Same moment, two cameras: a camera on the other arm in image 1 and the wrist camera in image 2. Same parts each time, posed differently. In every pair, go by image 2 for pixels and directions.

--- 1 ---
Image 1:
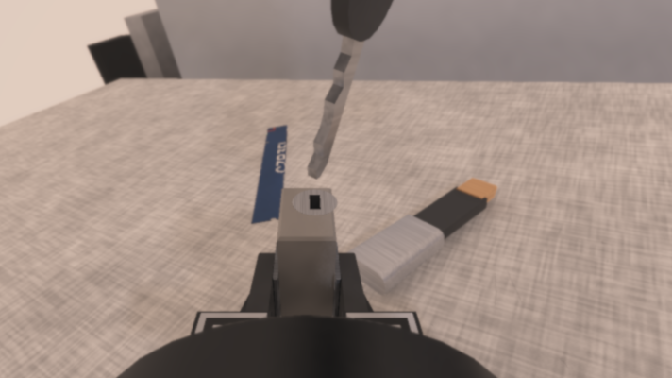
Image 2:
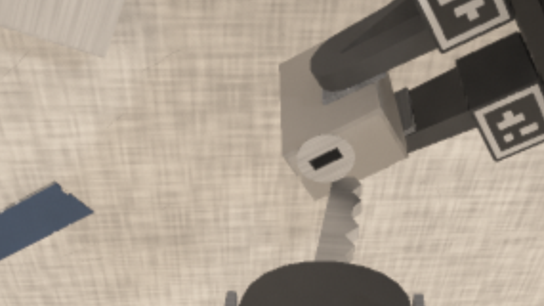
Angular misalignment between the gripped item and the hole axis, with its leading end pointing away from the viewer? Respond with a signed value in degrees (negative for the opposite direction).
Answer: 12
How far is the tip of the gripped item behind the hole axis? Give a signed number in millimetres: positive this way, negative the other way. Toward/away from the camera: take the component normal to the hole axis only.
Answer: -1
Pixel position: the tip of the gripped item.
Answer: x=349, y=182
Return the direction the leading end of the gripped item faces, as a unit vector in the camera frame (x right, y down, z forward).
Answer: [0.10, -0.49, 0.87]
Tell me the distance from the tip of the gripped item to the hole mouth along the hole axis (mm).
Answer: 11 mm

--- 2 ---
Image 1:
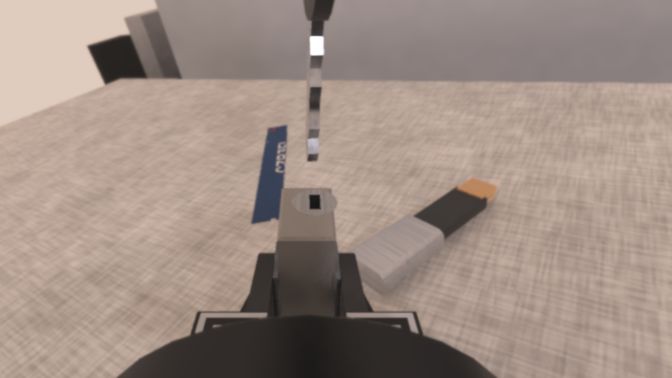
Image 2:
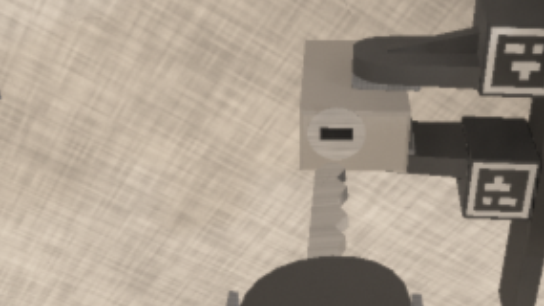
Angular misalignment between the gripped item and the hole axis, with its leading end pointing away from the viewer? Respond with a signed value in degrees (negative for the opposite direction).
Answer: 1
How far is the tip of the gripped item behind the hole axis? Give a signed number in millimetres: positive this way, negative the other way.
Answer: 1
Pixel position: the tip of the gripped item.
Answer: x=332, y=168
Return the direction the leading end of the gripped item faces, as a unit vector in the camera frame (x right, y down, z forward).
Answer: [0.03, -0.54, 0.84]
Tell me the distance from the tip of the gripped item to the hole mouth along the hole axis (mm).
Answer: 13 mm
